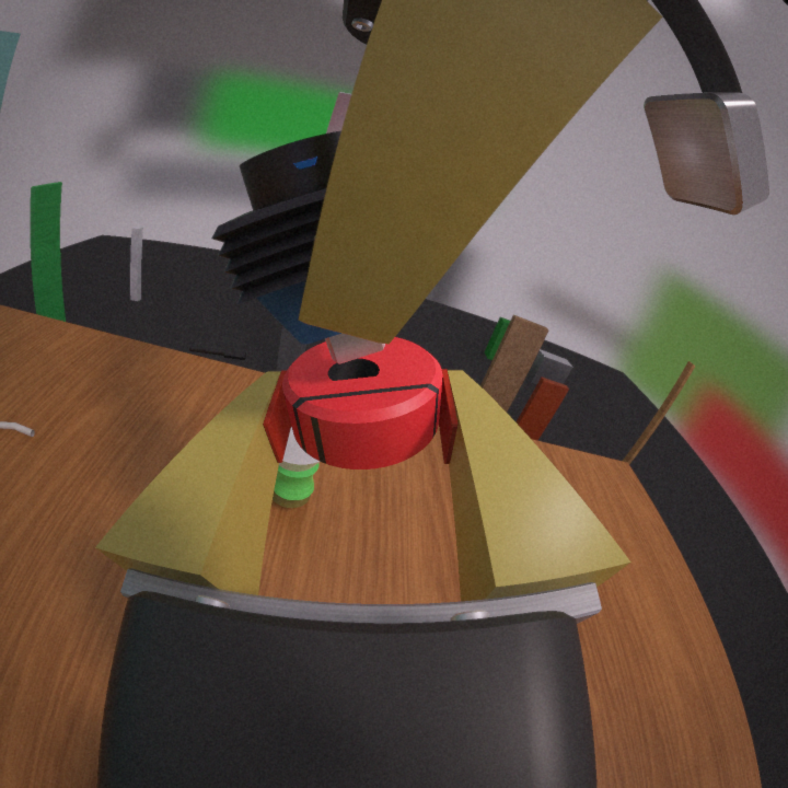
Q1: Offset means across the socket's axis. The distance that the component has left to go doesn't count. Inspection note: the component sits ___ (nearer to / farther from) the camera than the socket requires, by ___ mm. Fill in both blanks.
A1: Nearer to, 4.3 mm

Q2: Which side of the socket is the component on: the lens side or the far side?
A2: the lens side

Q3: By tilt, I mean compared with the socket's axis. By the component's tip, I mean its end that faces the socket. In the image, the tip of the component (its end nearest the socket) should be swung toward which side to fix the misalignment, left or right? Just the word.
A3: left

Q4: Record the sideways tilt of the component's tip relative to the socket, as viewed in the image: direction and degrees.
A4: Right, 11°

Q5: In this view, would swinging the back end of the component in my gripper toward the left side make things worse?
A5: Yes

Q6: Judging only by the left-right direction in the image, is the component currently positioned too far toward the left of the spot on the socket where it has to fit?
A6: No

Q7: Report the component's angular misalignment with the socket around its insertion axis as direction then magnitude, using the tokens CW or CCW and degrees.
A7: CCW 4

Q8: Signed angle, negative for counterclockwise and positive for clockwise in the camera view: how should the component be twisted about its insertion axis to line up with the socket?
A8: 4°
